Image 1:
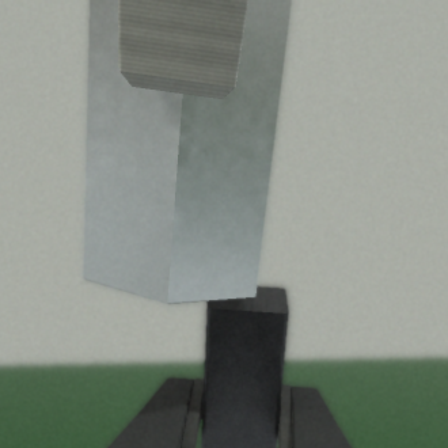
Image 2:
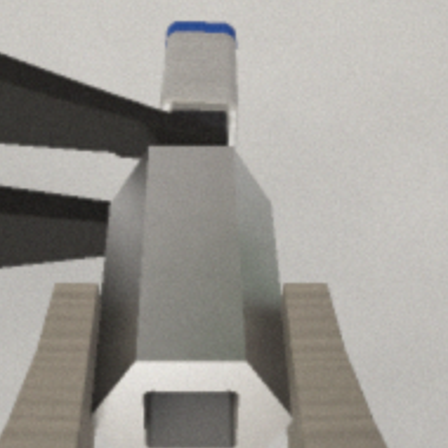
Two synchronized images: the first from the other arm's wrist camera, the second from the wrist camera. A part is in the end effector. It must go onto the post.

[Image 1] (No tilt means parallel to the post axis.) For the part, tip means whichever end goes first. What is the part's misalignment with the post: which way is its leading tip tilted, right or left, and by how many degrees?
Left, 3 degrees

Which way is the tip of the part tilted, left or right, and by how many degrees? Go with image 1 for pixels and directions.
Left, 3 degrees
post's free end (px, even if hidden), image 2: (194, 244)
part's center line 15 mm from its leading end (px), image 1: (180, 176)

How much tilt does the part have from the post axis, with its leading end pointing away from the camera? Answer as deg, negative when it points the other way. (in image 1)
-1
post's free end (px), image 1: (248, 297)

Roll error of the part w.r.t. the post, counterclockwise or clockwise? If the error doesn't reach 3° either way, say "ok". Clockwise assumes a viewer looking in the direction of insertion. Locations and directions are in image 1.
ok

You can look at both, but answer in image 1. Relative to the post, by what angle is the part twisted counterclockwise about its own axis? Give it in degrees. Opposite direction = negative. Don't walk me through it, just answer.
2
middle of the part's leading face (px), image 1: (173, 275)

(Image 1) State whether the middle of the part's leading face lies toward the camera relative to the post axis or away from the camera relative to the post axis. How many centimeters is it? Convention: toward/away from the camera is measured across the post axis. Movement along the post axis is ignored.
toward, 0.06 cm
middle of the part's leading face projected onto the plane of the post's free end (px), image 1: (172, 294)
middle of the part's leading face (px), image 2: (190, 202)
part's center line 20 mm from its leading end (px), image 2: (190, 278)
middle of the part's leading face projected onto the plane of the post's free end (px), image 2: (191, 193)
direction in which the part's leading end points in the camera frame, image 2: [0.00, -0.53, 0.85]
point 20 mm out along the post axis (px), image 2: (192, 315)
